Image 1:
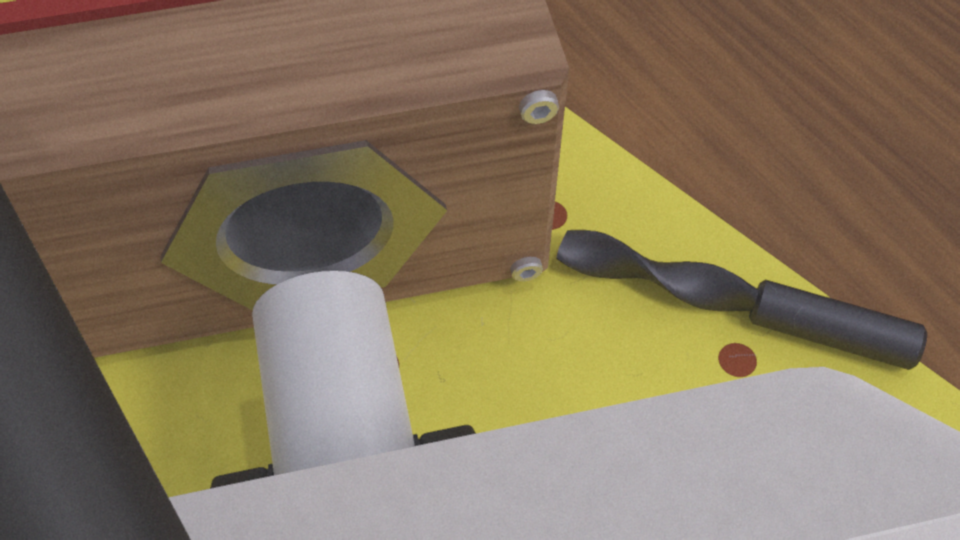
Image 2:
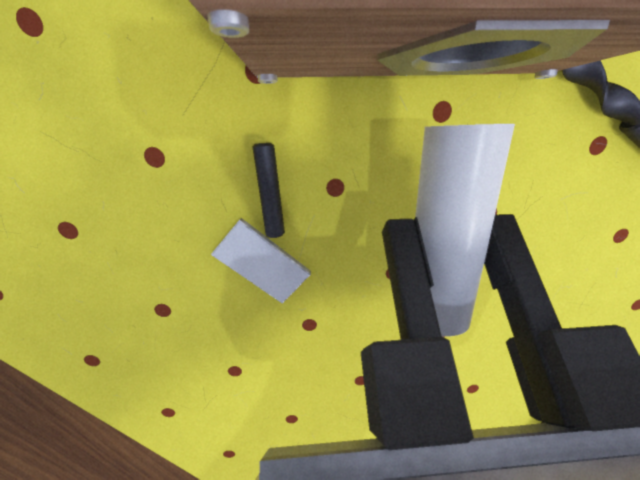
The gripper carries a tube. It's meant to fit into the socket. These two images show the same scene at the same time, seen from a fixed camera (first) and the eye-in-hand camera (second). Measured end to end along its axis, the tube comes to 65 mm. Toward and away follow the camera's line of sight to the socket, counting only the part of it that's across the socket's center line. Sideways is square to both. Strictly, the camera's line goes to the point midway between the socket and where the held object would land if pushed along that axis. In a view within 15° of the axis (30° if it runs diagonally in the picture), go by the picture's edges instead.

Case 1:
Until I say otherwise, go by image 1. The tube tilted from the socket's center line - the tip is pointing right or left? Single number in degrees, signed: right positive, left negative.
0.1

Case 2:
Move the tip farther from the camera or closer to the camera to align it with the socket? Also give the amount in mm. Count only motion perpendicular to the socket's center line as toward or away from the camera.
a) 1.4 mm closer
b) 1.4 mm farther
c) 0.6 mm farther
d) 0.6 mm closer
b
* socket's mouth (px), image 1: x=306, y=236
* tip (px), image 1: x=318, y=307
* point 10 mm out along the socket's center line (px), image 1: x=314, y=282
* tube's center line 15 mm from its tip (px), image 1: x=332, y=384
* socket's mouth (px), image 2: x=474, y=58
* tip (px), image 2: x=467, y=125
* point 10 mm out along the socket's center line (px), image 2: x=467, y=101
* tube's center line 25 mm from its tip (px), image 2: x=453, y=211
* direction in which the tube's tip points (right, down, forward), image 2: [-0.02, -0.92, -0.39]
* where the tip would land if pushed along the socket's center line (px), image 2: x=477, y=57
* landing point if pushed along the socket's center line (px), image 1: x=305, y=231
